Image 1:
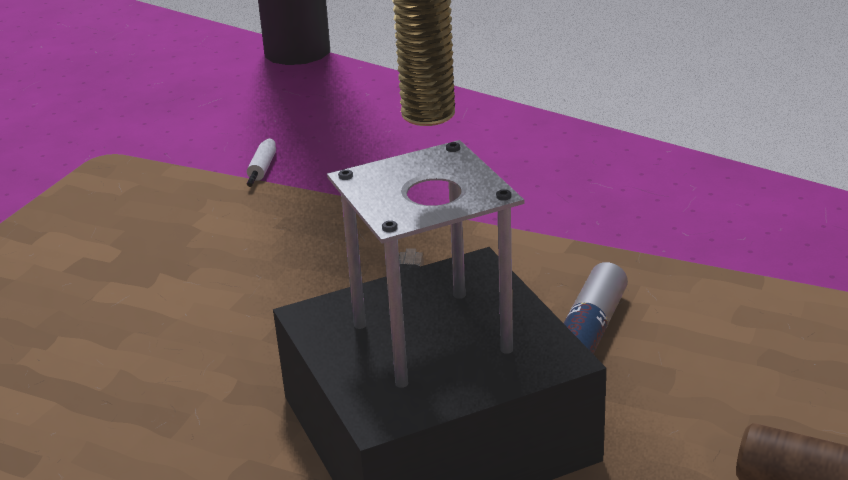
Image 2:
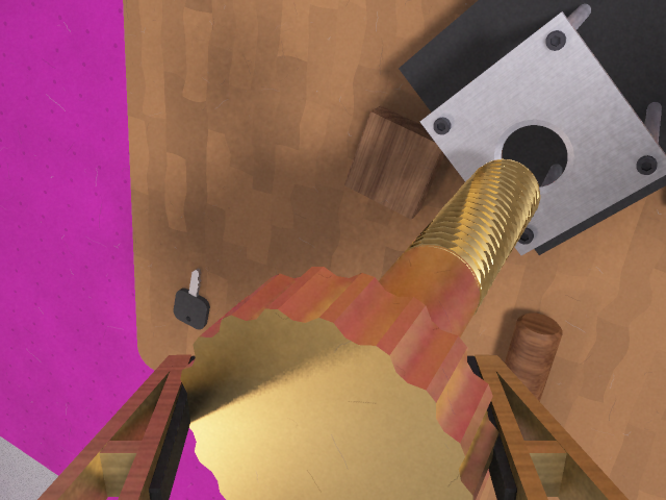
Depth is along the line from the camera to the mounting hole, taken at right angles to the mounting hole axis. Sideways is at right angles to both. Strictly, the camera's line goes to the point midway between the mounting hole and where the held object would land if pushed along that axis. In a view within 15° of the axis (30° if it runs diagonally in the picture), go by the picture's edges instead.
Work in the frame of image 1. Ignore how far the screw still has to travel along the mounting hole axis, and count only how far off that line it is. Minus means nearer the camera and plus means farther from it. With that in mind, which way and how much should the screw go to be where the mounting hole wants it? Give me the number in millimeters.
+2.1 mm
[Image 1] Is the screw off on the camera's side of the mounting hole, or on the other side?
the camera's side
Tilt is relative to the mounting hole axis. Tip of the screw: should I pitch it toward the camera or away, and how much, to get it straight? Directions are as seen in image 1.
Toward, 2°
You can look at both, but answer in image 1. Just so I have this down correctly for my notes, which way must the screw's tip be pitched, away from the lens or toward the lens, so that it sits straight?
Toward
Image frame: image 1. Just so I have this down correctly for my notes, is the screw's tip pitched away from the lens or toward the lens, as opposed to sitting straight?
Away
